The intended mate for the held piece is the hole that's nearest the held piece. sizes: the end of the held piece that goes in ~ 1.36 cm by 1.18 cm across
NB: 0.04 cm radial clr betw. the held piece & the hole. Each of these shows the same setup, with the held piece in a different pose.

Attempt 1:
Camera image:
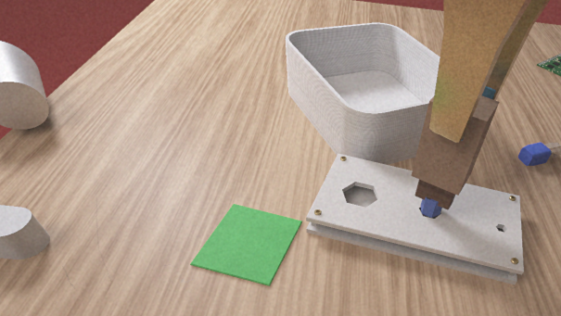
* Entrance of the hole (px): (430, 210)
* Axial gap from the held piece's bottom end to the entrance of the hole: 0 mm

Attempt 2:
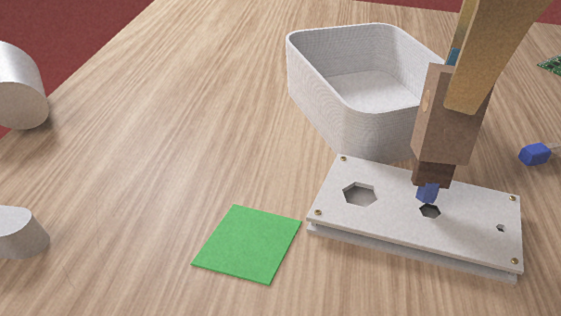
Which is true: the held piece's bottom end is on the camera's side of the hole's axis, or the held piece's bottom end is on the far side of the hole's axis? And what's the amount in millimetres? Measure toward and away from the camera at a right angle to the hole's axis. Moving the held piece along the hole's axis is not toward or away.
0 mm
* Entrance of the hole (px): (430, 210)
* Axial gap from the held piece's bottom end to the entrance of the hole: 8 mm

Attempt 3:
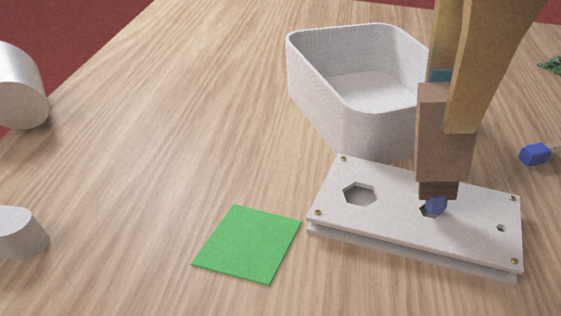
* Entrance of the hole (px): (430, 210)
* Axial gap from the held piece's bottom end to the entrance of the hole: 3 mm

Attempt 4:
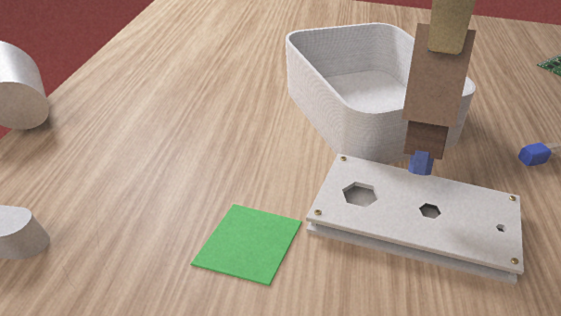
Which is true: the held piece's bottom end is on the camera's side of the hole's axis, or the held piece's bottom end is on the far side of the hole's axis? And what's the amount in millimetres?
0 mm
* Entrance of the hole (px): (430, 210)
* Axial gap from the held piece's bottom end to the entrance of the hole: 26 mm

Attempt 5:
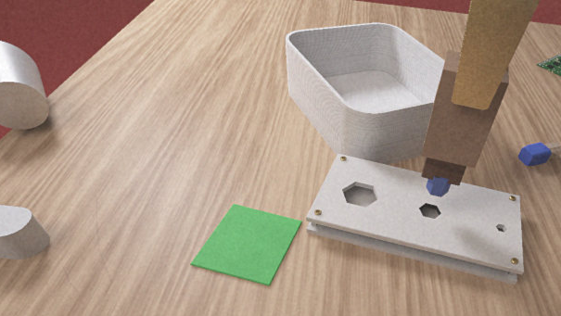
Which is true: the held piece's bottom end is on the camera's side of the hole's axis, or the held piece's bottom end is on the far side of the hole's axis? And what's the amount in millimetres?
0 mm
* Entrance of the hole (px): (430, 210)
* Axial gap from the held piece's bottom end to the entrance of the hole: 17 mm

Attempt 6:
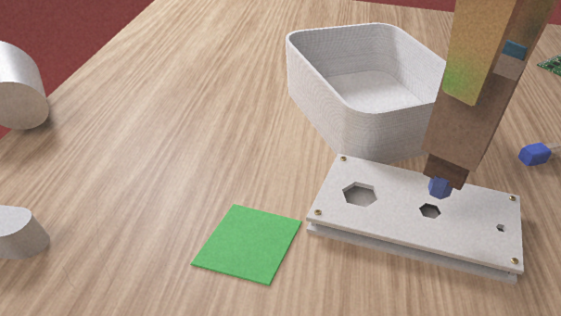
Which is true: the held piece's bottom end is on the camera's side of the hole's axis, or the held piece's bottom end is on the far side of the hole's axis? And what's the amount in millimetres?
Camera's side, 10 mm
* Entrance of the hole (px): (430, 210)
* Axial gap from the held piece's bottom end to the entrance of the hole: 25 mm

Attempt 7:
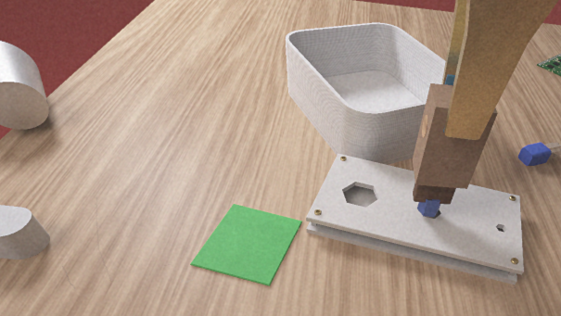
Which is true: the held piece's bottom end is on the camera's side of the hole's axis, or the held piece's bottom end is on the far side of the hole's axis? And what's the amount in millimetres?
Camera's side, 4 mm
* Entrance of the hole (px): (430, 210)
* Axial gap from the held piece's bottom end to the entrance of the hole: 4 mm

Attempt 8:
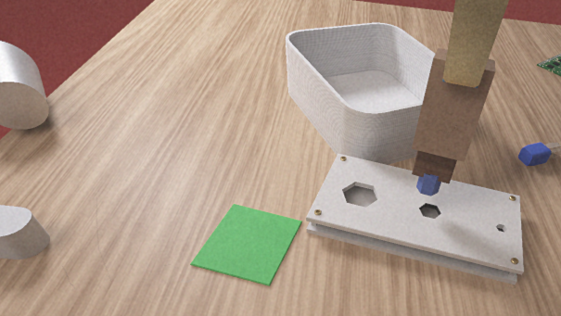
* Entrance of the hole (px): (430, 210)
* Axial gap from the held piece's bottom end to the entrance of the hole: 16 mm
